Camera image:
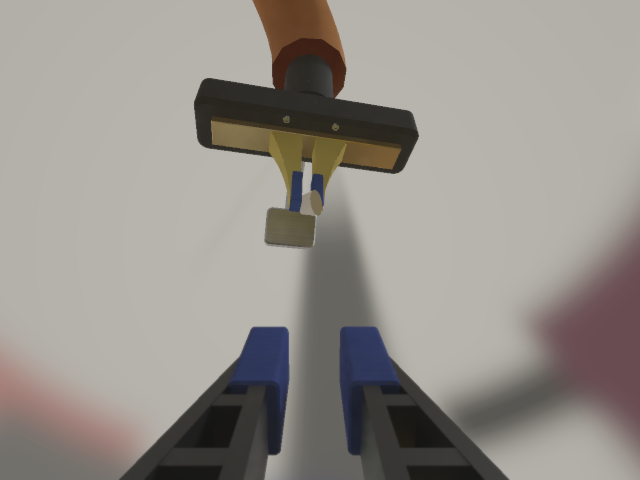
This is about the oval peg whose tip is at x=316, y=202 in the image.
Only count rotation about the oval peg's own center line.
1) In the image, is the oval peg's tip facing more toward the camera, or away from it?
toward

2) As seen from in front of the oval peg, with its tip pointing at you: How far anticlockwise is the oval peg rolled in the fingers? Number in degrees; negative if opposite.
17
